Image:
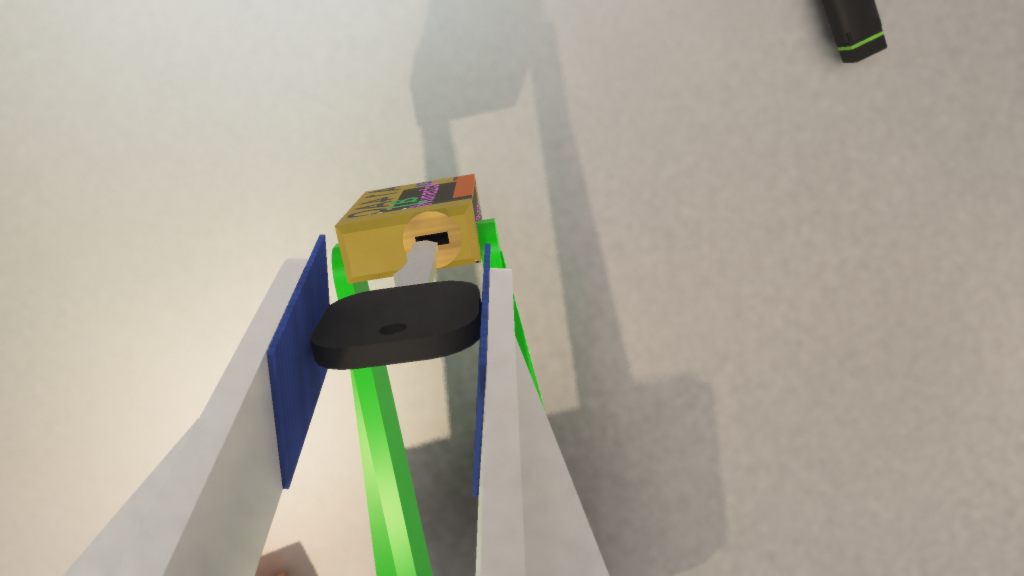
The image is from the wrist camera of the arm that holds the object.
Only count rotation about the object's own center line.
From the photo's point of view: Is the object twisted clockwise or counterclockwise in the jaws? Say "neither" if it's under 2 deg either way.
counterclockwise

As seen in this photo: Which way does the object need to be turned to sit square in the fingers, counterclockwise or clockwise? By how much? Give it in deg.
clockwise, 10.8 deg
